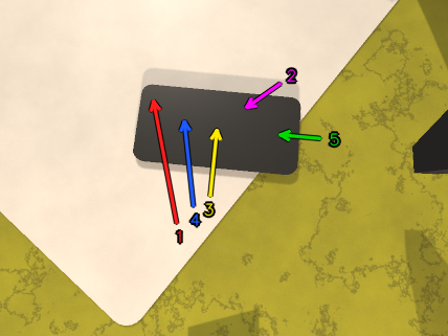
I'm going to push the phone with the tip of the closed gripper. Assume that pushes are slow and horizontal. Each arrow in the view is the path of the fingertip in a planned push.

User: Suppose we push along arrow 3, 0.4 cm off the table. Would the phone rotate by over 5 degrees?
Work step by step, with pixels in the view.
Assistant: The push goes from (210, 195) to (216, 130).
In the view, it goes mostly up.
The center of mass is at (218, 129).
The push's line passes through the center of mass.
Pushing up, through the center of mass, slides it with almost no turn.
Answer: No
